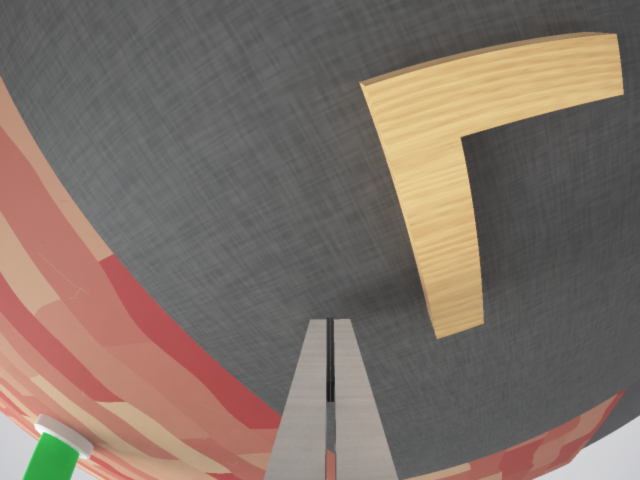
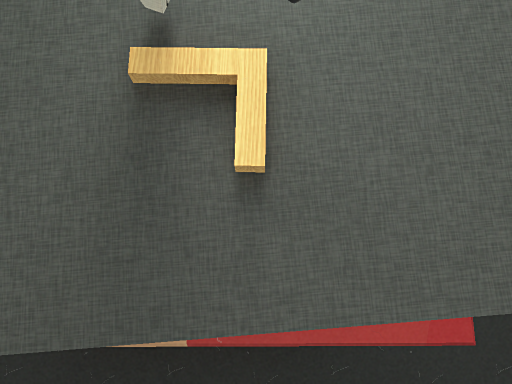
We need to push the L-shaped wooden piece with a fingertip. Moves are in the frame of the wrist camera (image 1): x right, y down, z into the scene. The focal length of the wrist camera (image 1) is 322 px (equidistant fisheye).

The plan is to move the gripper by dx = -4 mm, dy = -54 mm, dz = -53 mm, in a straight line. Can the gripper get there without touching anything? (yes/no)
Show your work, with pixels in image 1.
Path of the gripper's tip: (330, 329) to (320, 165)
Height above the table: 10 mm to 26 mm
Nothing is in the way.
Answer: yes
